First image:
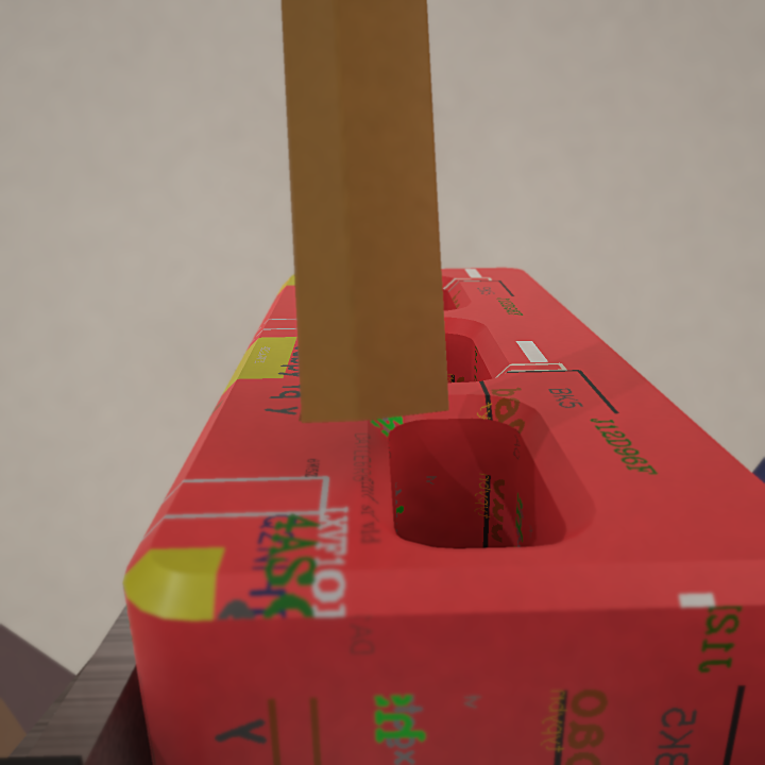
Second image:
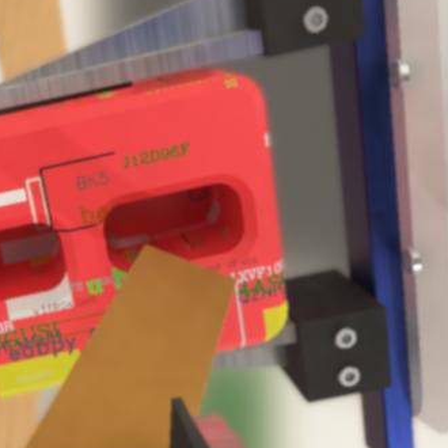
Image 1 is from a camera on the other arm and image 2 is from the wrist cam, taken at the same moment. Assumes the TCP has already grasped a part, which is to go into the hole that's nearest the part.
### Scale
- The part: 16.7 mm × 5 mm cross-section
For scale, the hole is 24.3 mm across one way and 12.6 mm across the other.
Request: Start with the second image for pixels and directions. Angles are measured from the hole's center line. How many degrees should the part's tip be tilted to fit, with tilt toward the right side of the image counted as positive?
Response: -20°

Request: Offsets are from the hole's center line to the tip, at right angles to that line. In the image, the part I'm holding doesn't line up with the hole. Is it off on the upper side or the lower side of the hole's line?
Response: lower

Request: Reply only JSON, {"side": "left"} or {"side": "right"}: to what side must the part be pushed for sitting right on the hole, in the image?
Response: {"side": "left"}

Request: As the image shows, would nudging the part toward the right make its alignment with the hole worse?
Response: Yes

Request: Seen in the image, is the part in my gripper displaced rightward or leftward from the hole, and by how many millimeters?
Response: Rightward, 1 mm

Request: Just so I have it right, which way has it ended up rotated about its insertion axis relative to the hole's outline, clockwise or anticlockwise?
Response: Clockwise

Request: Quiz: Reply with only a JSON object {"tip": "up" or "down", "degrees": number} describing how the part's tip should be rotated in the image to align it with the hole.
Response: {"tip": "down", "degrees": 6}

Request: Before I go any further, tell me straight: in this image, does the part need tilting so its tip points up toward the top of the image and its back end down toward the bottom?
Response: No
